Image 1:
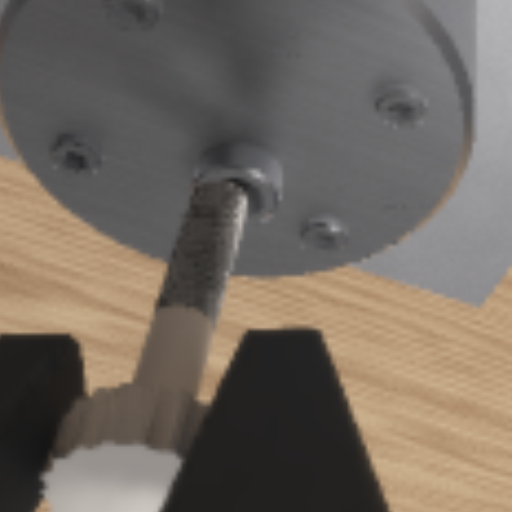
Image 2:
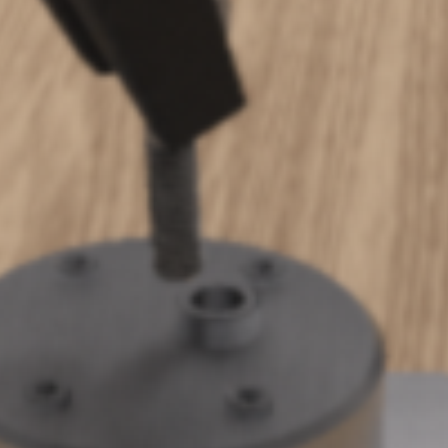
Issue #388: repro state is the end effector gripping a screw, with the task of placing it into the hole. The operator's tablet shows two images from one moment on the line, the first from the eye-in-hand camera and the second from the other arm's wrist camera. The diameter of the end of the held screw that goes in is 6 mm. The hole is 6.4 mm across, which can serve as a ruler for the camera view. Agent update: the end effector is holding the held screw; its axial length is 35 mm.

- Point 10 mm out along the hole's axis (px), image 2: [217, 222]
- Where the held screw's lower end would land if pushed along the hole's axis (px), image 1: [227, 167]
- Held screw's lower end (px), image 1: [219, 199]
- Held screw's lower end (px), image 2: [178, 270]
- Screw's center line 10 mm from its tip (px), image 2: [173, 193]
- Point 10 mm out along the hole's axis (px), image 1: [218, 267]
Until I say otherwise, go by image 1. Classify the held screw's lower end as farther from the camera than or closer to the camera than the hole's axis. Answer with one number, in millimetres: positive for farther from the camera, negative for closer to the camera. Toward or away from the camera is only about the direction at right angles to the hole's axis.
-4.6
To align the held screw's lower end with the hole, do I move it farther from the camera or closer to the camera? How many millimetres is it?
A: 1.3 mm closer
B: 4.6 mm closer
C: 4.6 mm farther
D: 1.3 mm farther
C
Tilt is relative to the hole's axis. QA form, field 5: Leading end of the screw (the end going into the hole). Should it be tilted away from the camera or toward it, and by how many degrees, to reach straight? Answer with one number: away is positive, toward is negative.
-3°
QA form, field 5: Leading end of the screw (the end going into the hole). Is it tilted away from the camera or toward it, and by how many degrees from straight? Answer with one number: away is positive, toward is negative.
3°
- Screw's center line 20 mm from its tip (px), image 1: [176, 348]
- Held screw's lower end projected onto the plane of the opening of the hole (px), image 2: [179, 307]
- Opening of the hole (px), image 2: [217, 298]
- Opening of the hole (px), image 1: [234, 198]
